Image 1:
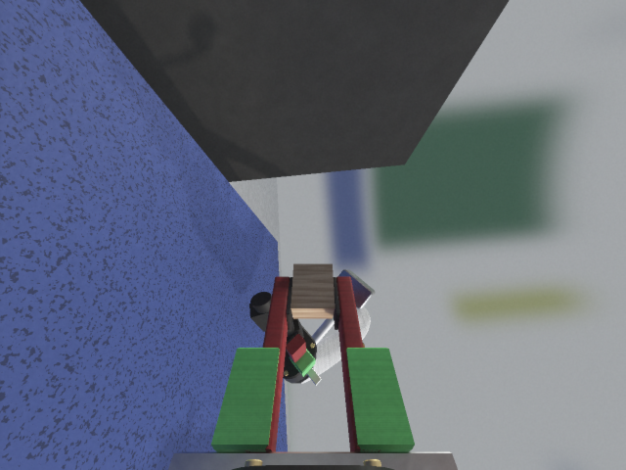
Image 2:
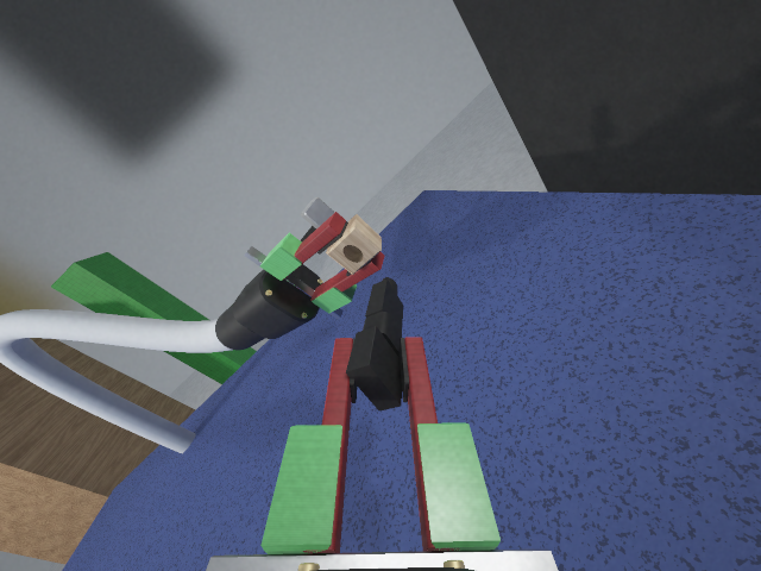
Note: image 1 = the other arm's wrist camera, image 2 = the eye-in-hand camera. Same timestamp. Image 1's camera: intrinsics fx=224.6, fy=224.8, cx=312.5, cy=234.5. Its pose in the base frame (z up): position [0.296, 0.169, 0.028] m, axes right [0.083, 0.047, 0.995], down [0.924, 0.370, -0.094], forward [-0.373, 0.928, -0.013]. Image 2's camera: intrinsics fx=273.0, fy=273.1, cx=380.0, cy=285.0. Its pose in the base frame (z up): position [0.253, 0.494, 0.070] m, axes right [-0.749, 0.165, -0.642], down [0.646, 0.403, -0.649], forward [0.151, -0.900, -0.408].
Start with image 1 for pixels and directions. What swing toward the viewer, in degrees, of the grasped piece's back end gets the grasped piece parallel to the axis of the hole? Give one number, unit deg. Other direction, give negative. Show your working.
Leading end at (260, 298)
50 mm back along its center line: (278, 323)
If it were straight, that would be at (271, 320)
The difference has a component of 5.2 px toward the viewer
At about 1.2 px/mm, that's 5.2 / 1.2 = 4.3 mm
Its back end leans asin(4.3 / 50) = 5° that way, so its leading end points away from the viewer
Answer: -5
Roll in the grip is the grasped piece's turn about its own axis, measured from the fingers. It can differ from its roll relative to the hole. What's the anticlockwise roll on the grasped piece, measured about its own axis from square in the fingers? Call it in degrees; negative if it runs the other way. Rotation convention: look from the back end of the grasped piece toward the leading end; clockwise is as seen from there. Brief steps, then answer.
Across its leading end, its midline runs from (250, 301) to (270, 295)
Square in the fingers, that would run from (252, 305) to (269, 291)
So it's rolled about 29° anticlockwise
Answer: 29
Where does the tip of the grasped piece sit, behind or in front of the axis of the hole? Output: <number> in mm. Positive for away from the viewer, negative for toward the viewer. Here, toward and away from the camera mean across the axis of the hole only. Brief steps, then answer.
Image 1: leading end at (260, 298), hole at (312, 298)
Image 2: leading end at (390, 285), hole at (353, 254)
Let g be the gap along the axis, d the offset away from image 1's camera, and s the offset to the right in image 1
s ≈ -32.4 mm
In image 1 it looks -0.3 mm out along the axis: 0.36 g - 0.89 d - 0.28 s = -0.3
In image 2 it looks 28.3 mm across the axis (right is positive): 0.81 d - 0.59 s = 28.3
Solving: g = 2.0 mm, d = 11.3 mm
Answer: 11.3
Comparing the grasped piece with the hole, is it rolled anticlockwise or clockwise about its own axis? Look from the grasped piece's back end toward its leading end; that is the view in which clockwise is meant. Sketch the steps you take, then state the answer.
Across its leading end, its midline runs from (250, 301) to (270, 295)
Matched to the hole, that would run from (250, 299) to (270, 298)
So it's rolled about 14° clockwise
Answer: clockwise
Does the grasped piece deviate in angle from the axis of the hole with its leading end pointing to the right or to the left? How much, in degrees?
6° left
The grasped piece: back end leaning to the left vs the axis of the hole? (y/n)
no
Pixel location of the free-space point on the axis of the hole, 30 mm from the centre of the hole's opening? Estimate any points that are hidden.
(312, 313)
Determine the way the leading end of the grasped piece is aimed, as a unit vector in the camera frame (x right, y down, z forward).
[-0.13, -0.63, -0.76]
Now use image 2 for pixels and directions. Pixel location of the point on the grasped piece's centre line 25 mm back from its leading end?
(386, 307)
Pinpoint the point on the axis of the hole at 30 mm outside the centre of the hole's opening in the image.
(349, 280)
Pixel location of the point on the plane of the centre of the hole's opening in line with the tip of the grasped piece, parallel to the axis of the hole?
(389, 283)
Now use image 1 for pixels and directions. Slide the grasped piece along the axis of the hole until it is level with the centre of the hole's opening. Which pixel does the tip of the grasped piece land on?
(260, 297)
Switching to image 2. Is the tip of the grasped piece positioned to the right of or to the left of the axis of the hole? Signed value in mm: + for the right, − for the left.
25.3
